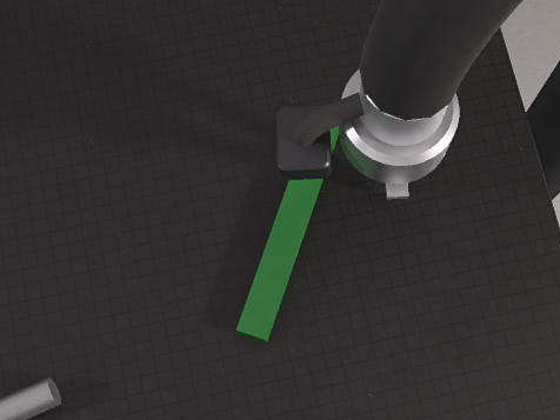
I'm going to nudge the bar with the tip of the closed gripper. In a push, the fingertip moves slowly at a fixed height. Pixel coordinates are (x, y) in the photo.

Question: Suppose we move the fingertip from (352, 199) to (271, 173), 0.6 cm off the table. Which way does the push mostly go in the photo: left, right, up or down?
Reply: left

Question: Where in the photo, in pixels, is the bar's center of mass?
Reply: (291, 221)

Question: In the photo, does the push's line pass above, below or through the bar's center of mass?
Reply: Above it

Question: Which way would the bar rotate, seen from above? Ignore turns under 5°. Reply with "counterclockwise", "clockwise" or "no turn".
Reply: counterclockwise
